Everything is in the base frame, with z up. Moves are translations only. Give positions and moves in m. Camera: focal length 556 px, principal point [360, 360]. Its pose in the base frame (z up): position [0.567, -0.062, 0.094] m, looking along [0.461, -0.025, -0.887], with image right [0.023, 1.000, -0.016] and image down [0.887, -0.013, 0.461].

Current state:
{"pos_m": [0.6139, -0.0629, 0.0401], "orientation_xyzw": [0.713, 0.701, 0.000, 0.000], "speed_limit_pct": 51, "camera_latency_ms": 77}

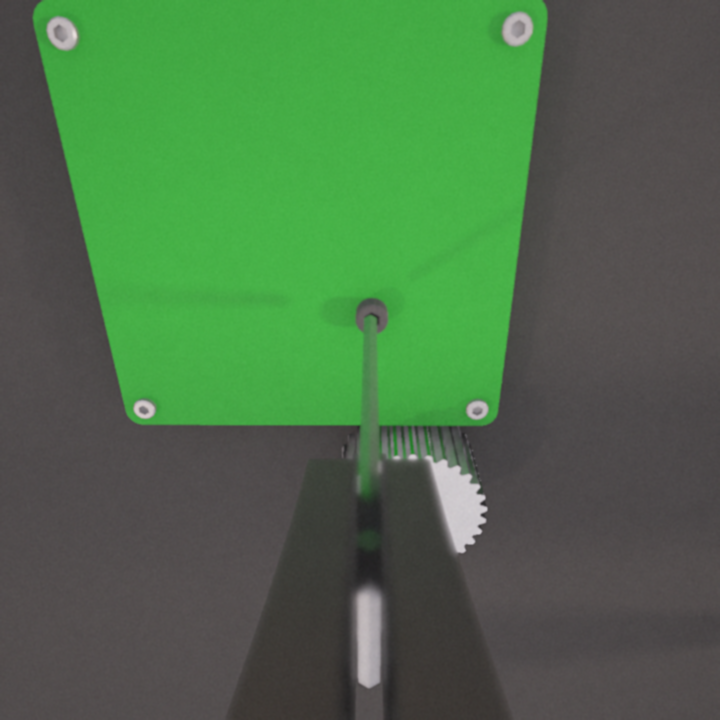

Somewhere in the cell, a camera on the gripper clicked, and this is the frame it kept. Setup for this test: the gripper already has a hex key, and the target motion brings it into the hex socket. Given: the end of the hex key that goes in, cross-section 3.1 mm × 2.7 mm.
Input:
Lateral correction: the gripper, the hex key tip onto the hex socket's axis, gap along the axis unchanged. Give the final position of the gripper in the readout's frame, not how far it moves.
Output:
[0.6164, -0.0626, 0.0401]

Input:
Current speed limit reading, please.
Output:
51%

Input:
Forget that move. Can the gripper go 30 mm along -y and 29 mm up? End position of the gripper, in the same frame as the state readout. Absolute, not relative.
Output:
[0.6139, -0.0929, 0.0691]
